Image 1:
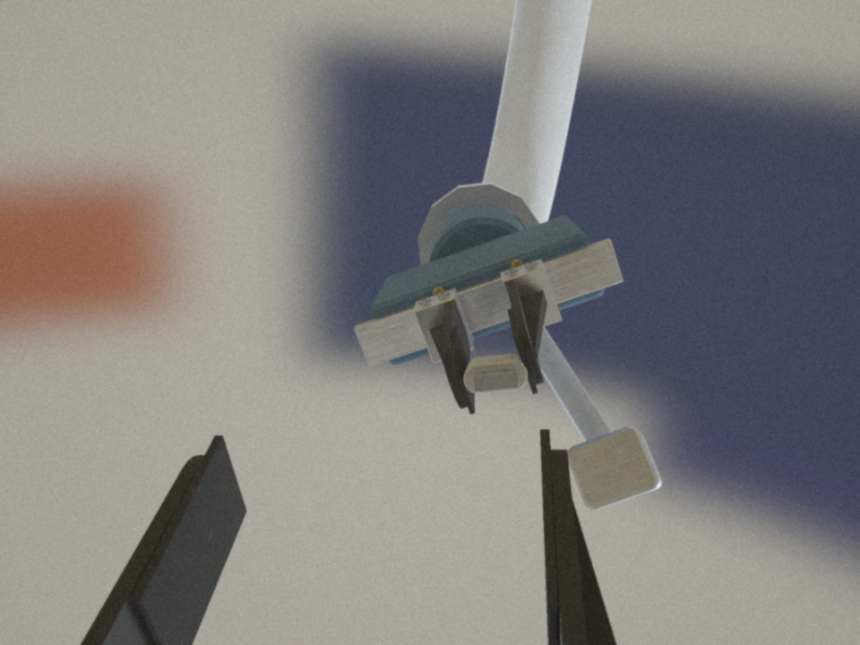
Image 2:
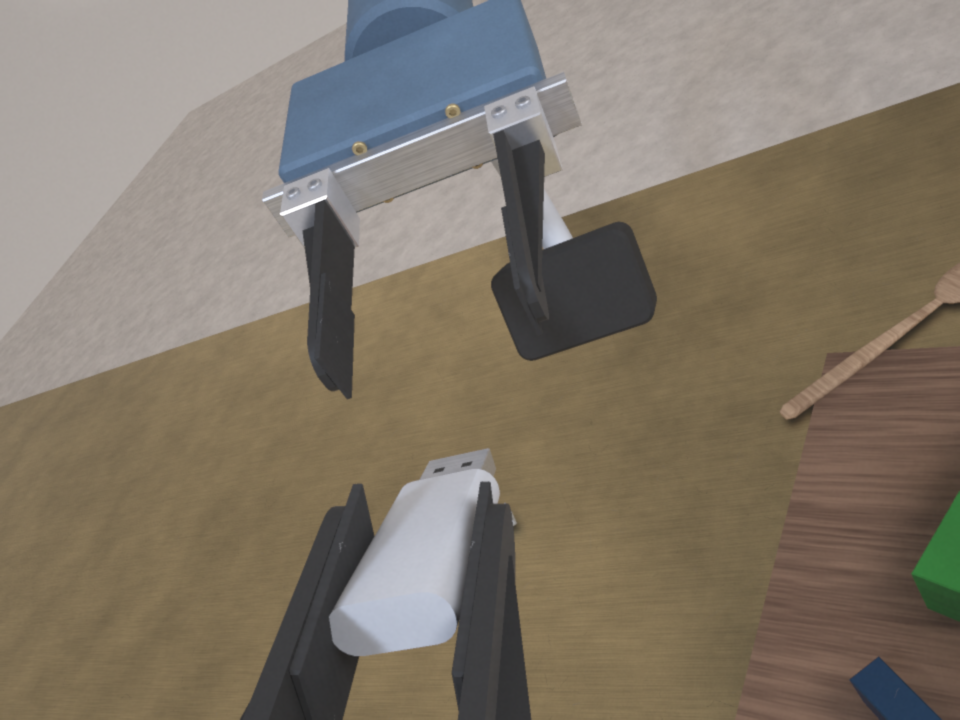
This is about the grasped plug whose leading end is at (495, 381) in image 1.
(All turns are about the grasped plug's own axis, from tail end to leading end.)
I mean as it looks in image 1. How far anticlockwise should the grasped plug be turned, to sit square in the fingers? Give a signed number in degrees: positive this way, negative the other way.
13
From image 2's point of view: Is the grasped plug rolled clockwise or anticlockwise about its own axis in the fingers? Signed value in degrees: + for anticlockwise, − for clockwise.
13
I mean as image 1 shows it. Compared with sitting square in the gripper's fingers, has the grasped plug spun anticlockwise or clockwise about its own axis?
clockwise
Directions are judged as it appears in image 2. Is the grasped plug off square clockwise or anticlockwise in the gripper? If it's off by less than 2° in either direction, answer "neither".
anticlockwise
